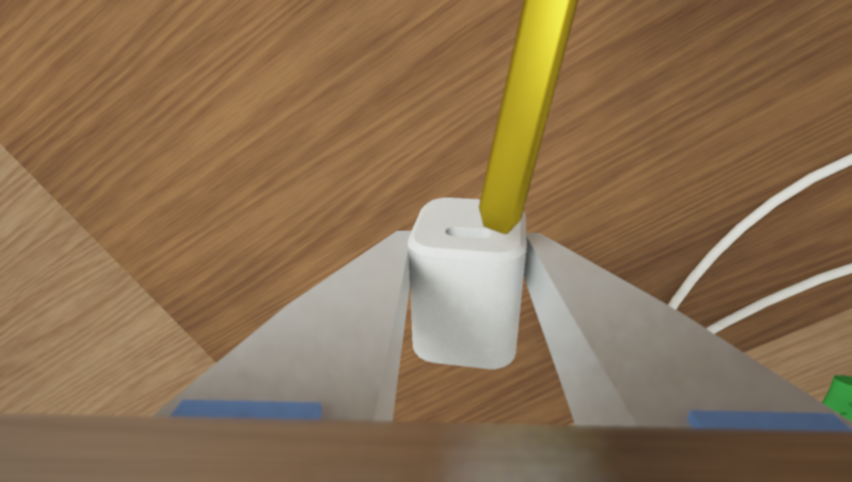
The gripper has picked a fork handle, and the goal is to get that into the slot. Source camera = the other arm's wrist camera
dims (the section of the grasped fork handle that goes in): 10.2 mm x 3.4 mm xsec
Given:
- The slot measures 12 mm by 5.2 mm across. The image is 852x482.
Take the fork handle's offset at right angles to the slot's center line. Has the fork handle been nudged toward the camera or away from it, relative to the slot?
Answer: Toward it

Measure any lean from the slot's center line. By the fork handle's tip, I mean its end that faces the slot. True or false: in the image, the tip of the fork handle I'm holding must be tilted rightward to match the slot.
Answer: True

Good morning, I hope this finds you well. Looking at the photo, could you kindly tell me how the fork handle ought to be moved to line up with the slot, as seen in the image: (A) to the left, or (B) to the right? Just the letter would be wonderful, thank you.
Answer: A

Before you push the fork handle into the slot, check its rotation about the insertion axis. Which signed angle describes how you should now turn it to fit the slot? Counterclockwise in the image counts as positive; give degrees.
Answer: +23.8°

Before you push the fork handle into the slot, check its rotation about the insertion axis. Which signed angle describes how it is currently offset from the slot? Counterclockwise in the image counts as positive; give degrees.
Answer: -23.8°

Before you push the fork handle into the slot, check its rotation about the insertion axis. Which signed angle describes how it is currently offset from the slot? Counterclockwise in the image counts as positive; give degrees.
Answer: -23.8°

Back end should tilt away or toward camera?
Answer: toward

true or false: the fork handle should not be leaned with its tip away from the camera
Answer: false

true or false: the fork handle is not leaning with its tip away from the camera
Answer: true
